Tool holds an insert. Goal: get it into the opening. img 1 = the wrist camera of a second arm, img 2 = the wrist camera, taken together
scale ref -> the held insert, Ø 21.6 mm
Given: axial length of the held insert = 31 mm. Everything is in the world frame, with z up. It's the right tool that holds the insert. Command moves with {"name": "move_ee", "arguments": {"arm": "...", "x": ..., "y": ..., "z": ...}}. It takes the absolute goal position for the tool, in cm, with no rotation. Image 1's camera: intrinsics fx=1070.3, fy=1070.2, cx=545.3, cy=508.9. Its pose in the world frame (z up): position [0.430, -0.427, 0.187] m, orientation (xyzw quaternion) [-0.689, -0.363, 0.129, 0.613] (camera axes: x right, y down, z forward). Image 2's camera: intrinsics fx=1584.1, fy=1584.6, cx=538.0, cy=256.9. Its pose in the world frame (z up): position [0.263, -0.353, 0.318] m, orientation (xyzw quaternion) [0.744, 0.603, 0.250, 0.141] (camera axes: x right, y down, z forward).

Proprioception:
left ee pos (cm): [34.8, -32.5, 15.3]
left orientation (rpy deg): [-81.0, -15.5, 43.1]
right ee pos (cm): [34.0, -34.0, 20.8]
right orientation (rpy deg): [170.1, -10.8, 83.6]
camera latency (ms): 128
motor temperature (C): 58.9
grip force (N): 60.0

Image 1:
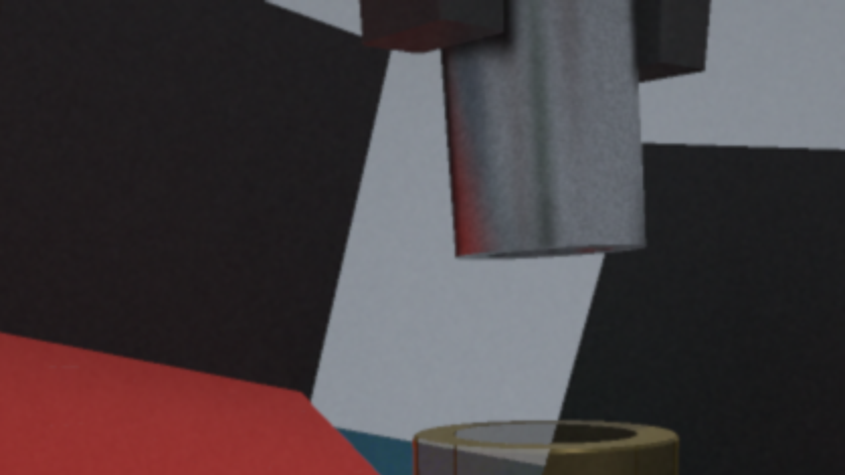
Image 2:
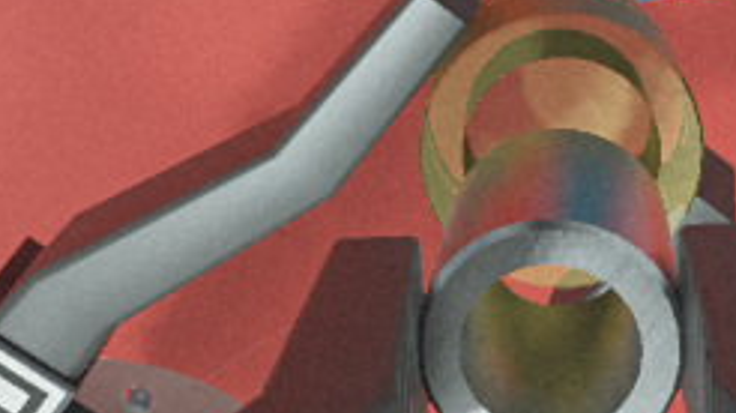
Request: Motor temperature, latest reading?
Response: 58.9 C
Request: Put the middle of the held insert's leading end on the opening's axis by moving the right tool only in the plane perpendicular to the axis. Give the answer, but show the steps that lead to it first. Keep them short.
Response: Now at [34.0, -34.0, 20.8]
Move by [-0.2, 0.1, 0.0]
x: 34.0 - 0.2 = 33.8
y: -34.0 + 0.1 = -33.9
z: 20.8 + 0.0 = 20.8
Final answer: {"name": "move_ee", "arguments": {"arm": "right", "x": 33.8, "y": -33.9, "z": 20.8}}
